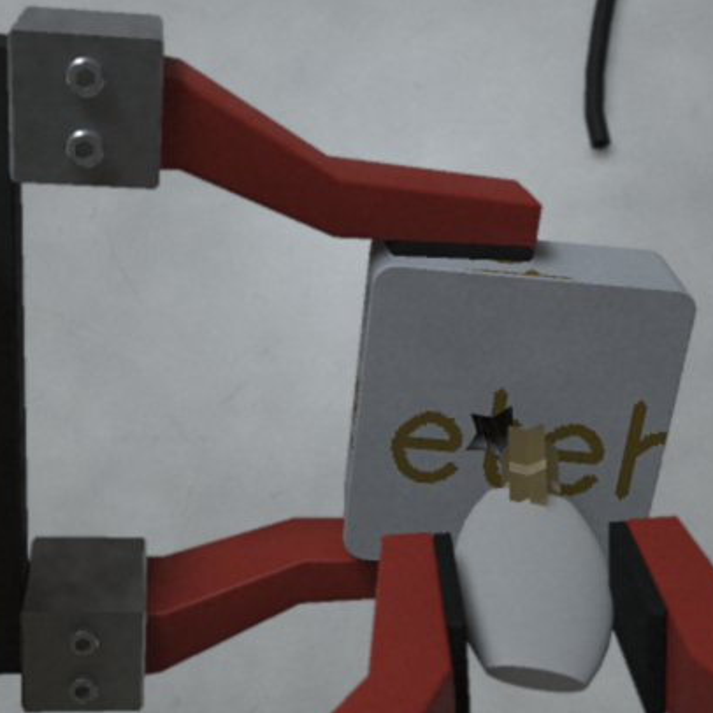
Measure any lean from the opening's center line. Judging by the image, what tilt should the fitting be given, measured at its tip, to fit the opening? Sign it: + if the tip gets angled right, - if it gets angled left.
-9°

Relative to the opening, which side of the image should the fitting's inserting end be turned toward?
Left

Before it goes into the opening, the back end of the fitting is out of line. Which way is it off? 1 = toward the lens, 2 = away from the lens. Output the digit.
2

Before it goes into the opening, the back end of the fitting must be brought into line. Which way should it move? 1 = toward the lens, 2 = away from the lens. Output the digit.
1

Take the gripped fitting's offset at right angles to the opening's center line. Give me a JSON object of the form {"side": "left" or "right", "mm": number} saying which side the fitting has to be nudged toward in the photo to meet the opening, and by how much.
{"side": "left", "mm": 3.7}

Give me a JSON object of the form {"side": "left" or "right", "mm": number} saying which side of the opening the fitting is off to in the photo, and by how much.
{"side": "right", "mm": 3.7}
